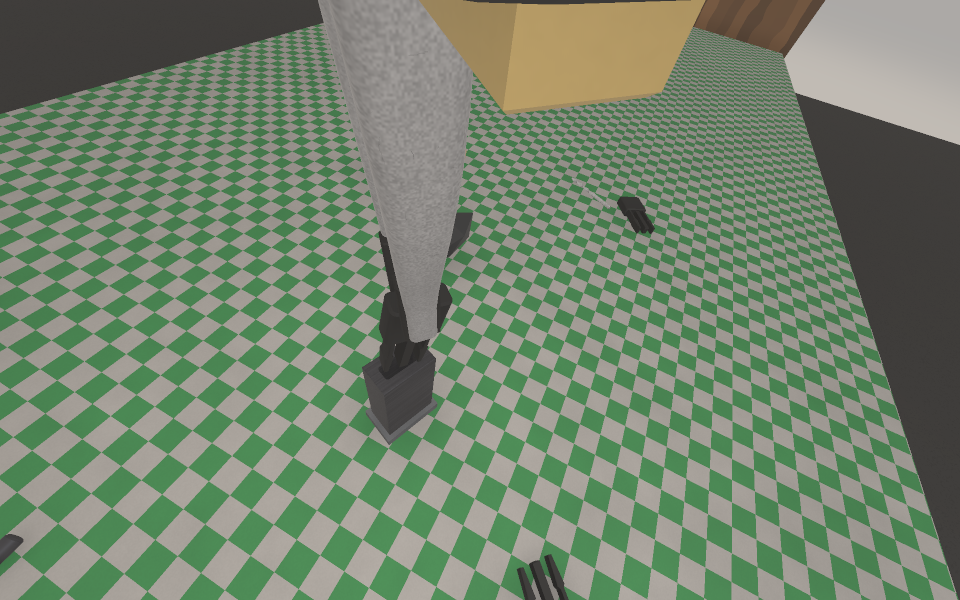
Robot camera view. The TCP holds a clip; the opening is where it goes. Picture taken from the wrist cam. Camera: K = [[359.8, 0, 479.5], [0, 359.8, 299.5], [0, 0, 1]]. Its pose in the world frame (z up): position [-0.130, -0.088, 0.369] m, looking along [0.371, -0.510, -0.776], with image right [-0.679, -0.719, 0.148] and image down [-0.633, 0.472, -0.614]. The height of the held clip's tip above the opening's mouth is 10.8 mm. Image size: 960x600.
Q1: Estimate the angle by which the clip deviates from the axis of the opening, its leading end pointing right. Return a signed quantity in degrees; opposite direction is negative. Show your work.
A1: Leading end at (400, 359)
10 mm back along its center line: (403, 350)
If it were straight, that would be at (400, 348)
The difference has a component of 3.4 px right
At about 2.24 px/mm, that's 3.4 / 2.24 = 1.5 mm
Its tail end leans asin(1.5 / 10) = 9° that way, so its leading end points left
Answer: -9

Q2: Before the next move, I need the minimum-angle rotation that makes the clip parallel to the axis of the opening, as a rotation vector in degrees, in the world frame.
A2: [-5, 8, 0]

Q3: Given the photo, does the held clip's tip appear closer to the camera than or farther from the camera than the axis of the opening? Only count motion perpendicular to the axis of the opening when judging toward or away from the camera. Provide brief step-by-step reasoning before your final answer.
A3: Leading end at (400, 359), opening at (399, 362)
Gap along the axis ≈ 10.8 mm
Pushed straight in, it lands at (401, 369)
Its miss has a component of 7.5 px closer to the camera
Scale that way ≈ 1.78 px/mm
Offset = 7.5 / 1.78 = 4.2 mm
Answer: Closer

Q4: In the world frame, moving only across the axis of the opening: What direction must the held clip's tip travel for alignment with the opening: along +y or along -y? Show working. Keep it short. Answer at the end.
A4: Move right ≈ -0.4 mm, along [-0.55, -0.84, 0.00]
Move farther from the camera ≈ 4.2 mm, along [0.84, -0.55, 0.00]
y: -0.4 × -0.84 + 4.2 × -0.55 = -2.0 mm
Answer: -y

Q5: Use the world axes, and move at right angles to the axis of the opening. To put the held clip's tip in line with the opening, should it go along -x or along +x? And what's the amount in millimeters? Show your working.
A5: Move right ≈ -0.4 mm, along [-0.55, -0.84, 0.00]
Move farther from the camera ≈ 4.2 mm, along [0.84, -0.55, 0.00]
x: -0.4 × -0.55 + 4.2 × 0.84 = 3.7 mm
Answer: 3.7 mm +x

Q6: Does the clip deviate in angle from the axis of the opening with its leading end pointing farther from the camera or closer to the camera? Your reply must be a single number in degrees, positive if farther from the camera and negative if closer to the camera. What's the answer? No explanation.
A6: 4

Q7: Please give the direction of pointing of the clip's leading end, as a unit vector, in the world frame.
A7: [0.14, 0.09, -0.99]

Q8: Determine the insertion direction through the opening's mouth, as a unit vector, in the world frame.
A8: [0.00, 0.00, -1.00]

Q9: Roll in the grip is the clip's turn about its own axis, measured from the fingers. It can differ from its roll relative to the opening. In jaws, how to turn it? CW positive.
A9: +6°

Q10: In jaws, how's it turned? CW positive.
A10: -6°

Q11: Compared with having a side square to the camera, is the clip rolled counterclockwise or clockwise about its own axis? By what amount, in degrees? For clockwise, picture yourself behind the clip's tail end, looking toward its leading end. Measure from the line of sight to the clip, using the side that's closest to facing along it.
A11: 35 degrees counterclockwise

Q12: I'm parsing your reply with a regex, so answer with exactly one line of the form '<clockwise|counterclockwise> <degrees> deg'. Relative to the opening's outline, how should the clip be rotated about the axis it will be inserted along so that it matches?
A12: counterclockwise 16 deg

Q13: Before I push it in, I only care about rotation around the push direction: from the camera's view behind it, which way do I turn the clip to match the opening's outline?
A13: Counterclockwise
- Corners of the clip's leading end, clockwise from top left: (378, 357), (415, 347), (421, 360), (384, 372)
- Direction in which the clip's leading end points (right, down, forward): [-0.30, 0.56, 0.77]
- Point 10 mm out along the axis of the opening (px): (399, 352)
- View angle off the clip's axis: 26 degrees
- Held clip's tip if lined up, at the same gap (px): (399, 351)
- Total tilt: 10 degrees
